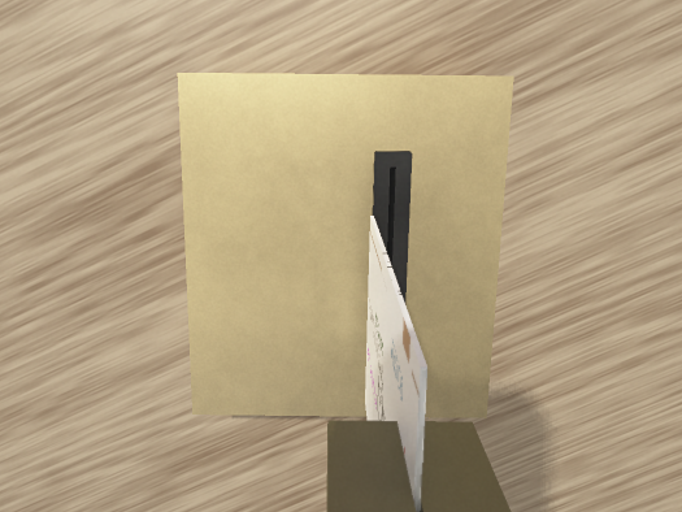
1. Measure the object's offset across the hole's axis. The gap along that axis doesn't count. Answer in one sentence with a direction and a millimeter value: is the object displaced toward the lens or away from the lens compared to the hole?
It is displaced 9.1 mm away from the lens.
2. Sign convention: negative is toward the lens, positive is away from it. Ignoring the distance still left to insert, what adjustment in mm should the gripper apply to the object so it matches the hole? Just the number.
-9.1
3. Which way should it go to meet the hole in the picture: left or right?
Right
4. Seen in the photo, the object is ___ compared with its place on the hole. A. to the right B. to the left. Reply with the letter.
B
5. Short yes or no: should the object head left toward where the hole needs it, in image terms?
No
